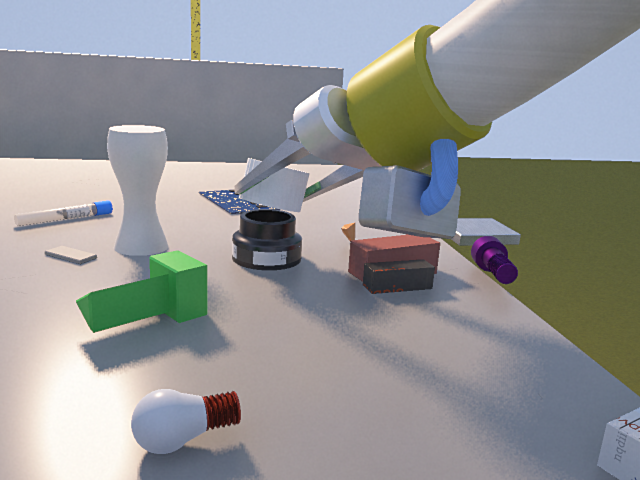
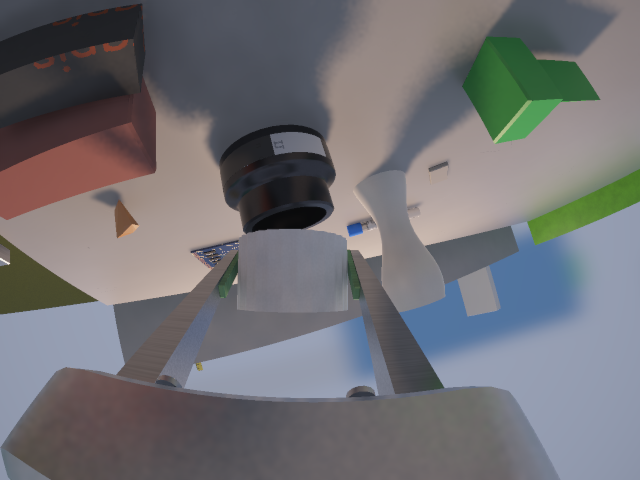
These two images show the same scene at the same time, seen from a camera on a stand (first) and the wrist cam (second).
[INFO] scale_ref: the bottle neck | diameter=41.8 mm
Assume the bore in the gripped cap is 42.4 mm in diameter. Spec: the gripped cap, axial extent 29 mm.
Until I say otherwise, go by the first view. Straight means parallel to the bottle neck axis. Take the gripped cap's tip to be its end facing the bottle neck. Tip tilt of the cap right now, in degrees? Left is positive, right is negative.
+11.4°

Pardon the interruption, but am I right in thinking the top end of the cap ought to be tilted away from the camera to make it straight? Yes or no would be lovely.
No

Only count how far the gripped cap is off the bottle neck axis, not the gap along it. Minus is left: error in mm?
1.0 mm

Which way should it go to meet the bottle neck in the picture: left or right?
Left

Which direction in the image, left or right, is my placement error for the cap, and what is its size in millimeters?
Right, 1.0 mm
